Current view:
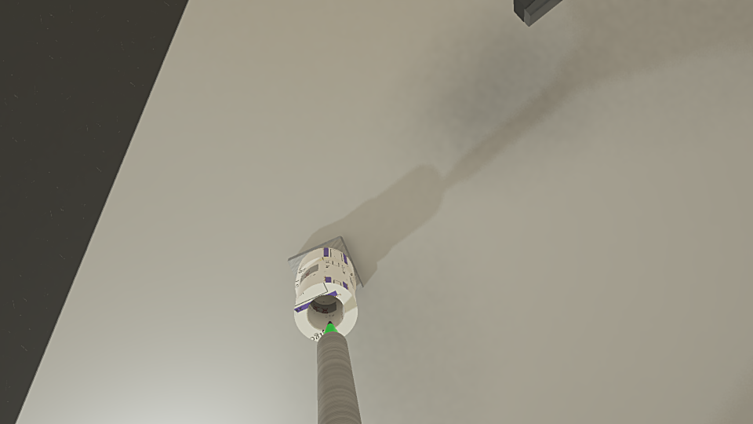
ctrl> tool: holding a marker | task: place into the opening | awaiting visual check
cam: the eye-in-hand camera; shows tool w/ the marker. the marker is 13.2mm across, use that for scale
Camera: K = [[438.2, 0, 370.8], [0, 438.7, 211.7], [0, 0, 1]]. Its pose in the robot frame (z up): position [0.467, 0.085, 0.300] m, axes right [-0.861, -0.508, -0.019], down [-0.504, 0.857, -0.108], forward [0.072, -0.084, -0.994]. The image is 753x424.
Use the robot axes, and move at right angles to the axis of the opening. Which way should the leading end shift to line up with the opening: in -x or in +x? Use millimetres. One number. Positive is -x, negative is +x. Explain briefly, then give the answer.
Move right ≈ -1.8 mm, along [-0.84, -0.53, -0.12]
Move away from the camera ≈ -4.2 mm, along [-0.48, 0.83, -0.28]
x: -1.8 × -0.84 + -4.2 × -0.48 = 3.5 mm
=> -3.5
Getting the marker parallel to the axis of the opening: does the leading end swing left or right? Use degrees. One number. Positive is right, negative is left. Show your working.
Leading end at (329, 322)
50 mm back along its center line: (334, 367)
If it were straight, that would be at (331, 376)
The difference has a component of 2.9 px right
At about 2.59 px/mm, that's 2.9 / 2.59 = 1.1 mm
Its back end leans asin(1.1 / 50) = 1° that way, so its leading end points left
=> 1
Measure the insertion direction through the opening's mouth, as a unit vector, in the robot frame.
[0.25, -0.18, -0.95]
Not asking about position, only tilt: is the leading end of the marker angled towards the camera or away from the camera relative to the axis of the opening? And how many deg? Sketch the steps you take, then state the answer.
If it were straight, the marker would be seen about 24° from end-on
It's seen about 20° from end-on
Its back end leans 24 - 20 = 4° towards the camera, so its leading end points away from the camera
=> Away, 4°
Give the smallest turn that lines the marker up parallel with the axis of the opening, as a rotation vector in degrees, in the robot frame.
[-4, -1, -1]
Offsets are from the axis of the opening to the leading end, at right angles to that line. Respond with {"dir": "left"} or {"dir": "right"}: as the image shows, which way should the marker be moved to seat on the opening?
{"dir": "left"}
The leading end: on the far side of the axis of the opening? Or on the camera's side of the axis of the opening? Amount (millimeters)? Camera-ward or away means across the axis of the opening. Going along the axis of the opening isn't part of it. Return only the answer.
Far side, 4.2 mm
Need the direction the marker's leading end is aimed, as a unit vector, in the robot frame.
[0.23, -0.11, -0.97]
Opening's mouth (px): (326, 312)
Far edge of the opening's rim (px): (326, 330)
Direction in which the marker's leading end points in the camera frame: [-0.13, -0.11, 0.99]
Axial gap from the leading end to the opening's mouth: 2.0 mm
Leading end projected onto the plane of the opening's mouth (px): (329, 320)
